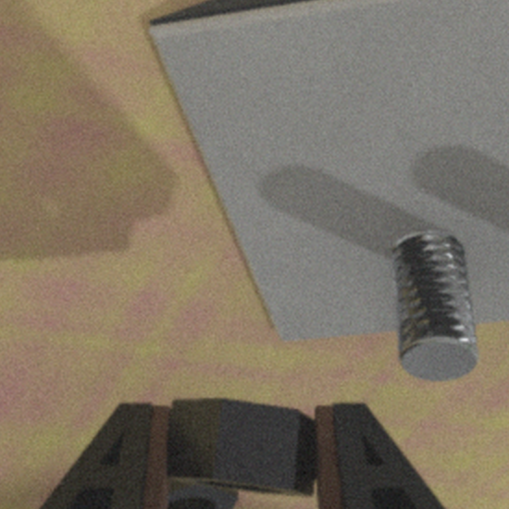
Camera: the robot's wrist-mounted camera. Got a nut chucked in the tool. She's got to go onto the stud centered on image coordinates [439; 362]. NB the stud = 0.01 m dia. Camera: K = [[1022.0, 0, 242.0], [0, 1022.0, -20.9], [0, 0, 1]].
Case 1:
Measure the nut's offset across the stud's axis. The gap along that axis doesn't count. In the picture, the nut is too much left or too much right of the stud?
Too much left

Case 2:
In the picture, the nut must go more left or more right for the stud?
More right

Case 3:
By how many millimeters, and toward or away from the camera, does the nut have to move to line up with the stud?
2.3 mm toward the camera.

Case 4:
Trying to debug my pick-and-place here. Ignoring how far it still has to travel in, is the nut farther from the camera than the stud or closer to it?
Farther

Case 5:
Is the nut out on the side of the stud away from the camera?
Yes

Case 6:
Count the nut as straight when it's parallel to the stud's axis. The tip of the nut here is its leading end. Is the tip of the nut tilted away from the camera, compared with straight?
No

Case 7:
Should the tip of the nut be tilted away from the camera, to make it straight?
Yes

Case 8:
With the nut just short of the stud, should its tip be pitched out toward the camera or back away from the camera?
Back away from the camera

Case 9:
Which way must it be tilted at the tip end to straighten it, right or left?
left
